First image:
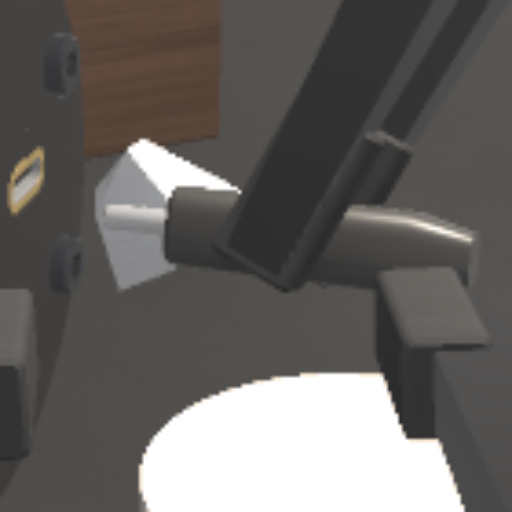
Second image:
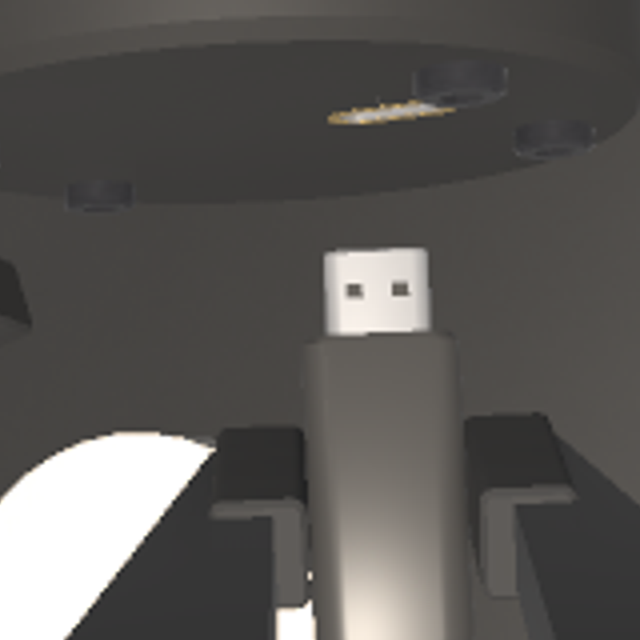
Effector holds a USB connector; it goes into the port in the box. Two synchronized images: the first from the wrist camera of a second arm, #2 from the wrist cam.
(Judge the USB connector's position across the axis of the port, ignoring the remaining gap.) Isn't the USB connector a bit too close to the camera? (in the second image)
No
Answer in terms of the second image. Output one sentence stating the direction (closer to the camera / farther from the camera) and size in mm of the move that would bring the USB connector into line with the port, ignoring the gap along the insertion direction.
Move it 2.6 mm closer to the camera.
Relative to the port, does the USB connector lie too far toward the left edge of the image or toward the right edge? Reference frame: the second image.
It lies too far toward the left edge.
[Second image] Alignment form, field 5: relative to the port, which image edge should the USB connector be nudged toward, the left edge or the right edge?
Right edge
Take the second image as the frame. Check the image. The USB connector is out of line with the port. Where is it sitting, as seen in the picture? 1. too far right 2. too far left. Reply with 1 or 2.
2
